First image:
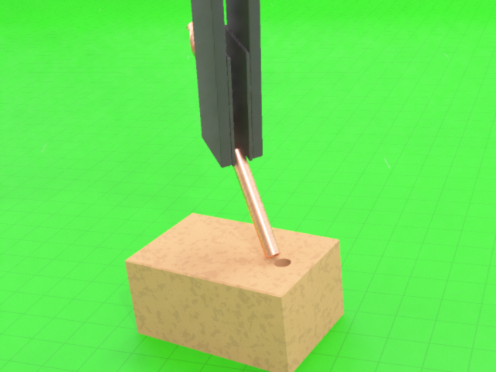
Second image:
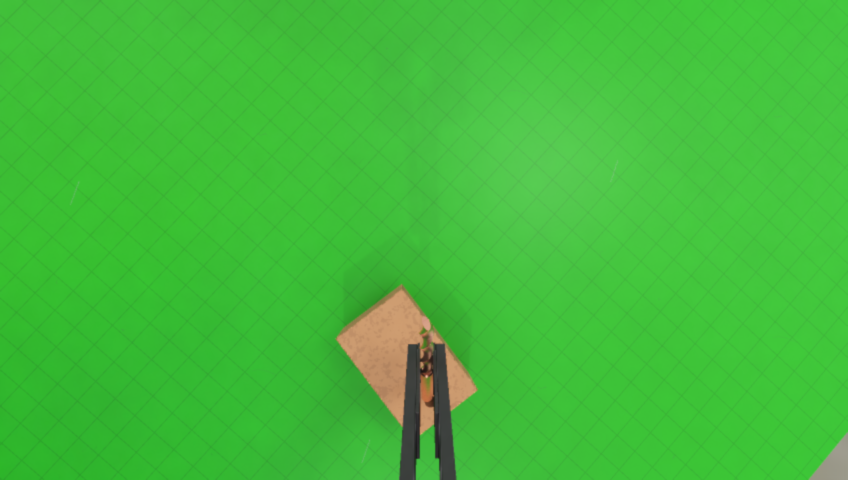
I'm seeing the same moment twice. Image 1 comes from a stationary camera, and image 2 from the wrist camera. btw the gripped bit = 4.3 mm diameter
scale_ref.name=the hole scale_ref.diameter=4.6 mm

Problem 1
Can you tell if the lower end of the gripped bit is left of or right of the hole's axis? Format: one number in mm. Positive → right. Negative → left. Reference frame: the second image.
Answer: -1
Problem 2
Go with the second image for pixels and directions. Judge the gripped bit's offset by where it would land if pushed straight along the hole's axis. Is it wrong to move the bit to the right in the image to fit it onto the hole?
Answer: No
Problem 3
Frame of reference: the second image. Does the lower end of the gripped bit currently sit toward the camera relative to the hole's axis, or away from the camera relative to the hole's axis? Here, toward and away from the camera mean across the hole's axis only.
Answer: Toward
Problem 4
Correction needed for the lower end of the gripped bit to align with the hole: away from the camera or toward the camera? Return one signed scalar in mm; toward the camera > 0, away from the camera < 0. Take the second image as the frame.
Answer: -3
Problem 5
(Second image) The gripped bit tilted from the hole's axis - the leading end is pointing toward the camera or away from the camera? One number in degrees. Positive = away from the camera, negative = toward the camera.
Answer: 34
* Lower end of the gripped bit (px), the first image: (273, 256)
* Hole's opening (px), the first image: (282, 262)
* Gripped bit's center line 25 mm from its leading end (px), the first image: (242, 169)
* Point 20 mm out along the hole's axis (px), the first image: (275, 193)
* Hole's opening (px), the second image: (430, 401)
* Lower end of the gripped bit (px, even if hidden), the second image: (426, 396)
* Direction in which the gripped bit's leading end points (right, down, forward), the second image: [0.01, 0.57, 0.82]
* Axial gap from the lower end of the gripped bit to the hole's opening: 1 mm
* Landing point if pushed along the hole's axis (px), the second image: (426, 395)
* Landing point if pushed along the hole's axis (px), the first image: (274, 260)
